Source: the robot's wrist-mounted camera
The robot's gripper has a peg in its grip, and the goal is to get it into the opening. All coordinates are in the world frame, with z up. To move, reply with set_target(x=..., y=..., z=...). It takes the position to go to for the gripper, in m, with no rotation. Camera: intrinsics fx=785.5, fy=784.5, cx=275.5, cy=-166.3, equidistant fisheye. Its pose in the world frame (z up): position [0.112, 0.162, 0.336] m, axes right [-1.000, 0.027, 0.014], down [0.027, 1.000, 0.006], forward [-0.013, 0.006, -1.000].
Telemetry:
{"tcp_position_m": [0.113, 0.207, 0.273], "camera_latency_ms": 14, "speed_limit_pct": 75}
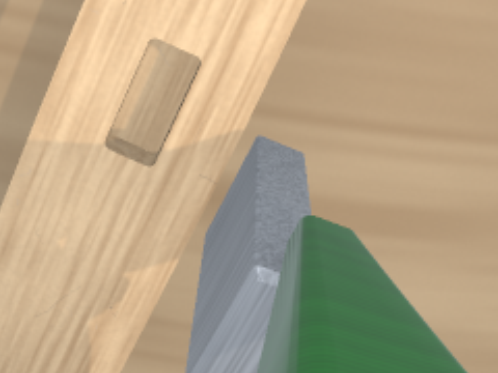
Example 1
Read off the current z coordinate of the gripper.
0.273 m
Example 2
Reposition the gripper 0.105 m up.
set_target(x=0.113, y=0.207, z=0.378)
